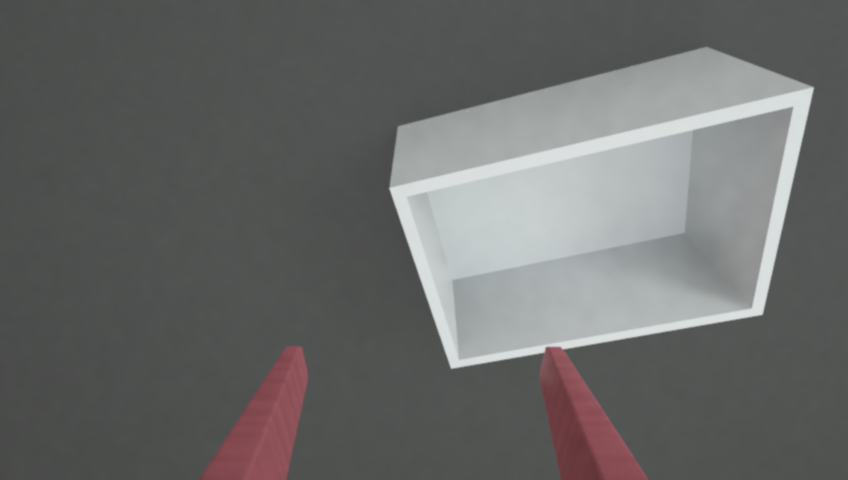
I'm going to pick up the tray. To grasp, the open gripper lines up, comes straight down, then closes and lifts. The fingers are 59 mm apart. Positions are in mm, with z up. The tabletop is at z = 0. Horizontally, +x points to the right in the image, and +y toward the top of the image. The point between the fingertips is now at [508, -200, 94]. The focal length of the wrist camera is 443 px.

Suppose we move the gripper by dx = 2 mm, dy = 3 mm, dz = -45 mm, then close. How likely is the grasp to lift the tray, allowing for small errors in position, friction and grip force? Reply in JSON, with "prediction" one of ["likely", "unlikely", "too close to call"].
{"prediction": "too close to call"}

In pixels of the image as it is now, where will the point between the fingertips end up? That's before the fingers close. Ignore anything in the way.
[431, 246]

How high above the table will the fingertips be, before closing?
49 mm

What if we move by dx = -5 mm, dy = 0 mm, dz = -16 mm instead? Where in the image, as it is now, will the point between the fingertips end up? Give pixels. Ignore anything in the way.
[405, 315]

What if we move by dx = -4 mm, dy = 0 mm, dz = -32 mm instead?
[412, 279]
